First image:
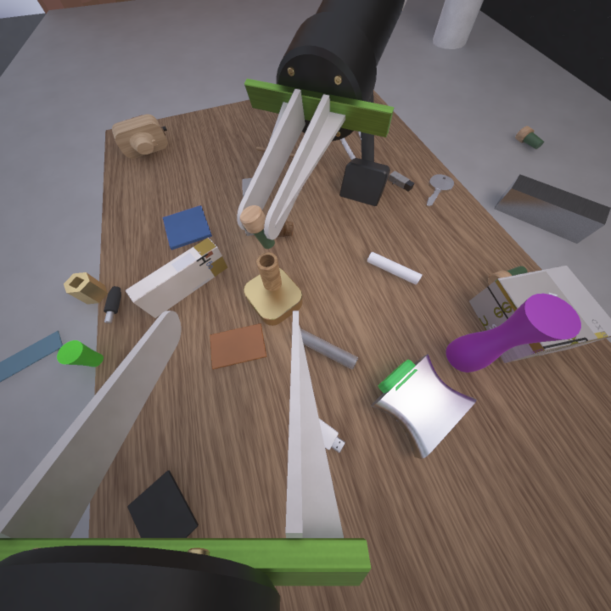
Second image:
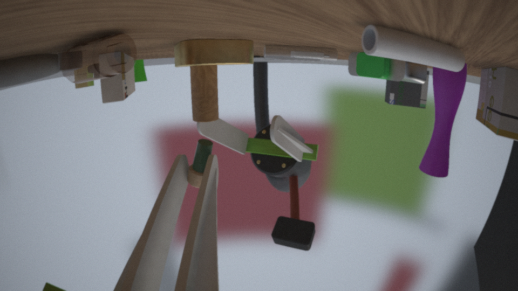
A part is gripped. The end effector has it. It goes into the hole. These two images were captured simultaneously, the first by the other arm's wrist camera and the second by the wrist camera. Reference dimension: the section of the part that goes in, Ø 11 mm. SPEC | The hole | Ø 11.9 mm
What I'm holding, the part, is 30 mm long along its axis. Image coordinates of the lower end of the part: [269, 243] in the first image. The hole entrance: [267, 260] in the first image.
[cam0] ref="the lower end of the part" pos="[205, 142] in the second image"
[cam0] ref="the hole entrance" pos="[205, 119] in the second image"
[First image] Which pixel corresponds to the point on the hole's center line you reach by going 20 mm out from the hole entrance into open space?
[262, 243]
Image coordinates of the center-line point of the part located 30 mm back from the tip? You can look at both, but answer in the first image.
[249, 213]
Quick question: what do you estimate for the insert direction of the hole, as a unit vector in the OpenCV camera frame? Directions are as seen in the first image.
[0.04, 0.45, 0.89]
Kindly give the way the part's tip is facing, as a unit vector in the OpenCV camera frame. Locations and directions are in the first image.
[0.31, 0.46, 0.83]
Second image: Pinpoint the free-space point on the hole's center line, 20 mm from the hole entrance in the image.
[207, 149]
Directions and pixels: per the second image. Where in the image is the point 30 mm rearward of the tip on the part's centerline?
[198, 181]
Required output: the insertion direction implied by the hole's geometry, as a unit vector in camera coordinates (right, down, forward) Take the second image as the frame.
[0.00, -0.95, -0.32]
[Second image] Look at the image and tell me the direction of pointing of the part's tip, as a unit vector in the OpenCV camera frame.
[0.27, -0.88, -0.38]
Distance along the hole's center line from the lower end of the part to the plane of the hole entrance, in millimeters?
13 mm
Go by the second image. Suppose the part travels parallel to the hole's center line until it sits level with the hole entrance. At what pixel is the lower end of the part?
[204, 121]
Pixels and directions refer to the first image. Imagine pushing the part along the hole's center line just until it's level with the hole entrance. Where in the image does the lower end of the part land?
[271, 254]
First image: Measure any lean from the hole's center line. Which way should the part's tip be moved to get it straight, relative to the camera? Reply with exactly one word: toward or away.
away
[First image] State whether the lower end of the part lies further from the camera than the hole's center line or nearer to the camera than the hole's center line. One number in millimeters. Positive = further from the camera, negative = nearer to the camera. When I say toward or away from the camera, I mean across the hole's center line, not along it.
5
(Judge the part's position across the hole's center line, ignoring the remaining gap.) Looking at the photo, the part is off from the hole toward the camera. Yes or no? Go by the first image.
No
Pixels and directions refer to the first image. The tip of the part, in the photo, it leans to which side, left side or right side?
right
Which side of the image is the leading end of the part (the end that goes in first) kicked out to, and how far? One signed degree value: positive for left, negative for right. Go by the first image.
-15.1°
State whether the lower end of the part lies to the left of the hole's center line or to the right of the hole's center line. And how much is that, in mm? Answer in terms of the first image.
right, 4 mm
